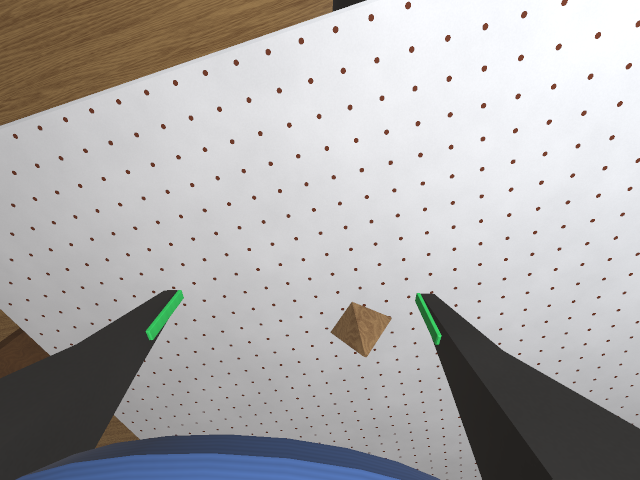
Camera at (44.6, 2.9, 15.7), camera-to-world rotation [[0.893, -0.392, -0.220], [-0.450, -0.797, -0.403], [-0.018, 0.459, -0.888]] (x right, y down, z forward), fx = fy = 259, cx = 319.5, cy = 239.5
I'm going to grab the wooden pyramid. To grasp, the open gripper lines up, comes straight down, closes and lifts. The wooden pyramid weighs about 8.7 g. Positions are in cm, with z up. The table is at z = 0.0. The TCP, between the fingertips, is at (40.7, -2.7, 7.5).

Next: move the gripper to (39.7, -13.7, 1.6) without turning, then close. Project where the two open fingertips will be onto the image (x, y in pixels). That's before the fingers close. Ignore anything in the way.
(302, 349) and (422, 351)

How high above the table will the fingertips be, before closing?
1.6 cm

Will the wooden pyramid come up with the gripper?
No
